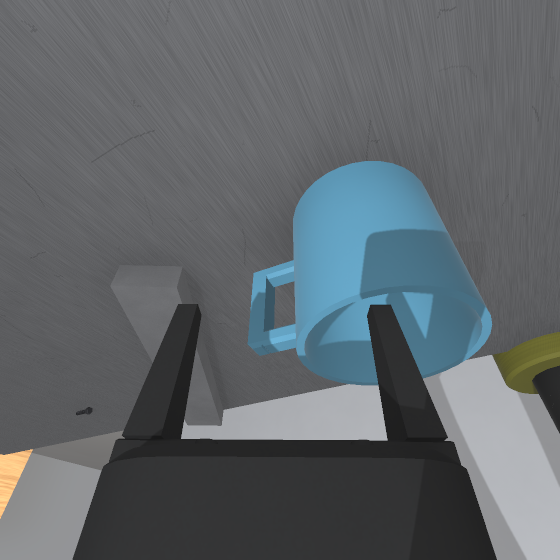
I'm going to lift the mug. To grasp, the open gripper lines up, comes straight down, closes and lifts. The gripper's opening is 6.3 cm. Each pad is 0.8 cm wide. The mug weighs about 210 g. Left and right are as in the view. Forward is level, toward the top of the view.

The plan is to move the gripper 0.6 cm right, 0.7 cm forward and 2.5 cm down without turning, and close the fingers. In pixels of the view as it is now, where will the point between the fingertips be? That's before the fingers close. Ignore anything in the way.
(297, 250)

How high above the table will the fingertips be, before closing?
5.9 cm

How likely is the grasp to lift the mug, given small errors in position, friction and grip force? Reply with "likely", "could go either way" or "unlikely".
unlikely

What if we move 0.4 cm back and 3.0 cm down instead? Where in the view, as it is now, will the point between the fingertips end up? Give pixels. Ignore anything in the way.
(283, 260)

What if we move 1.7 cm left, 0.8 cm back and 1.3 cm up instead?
(236, 352)
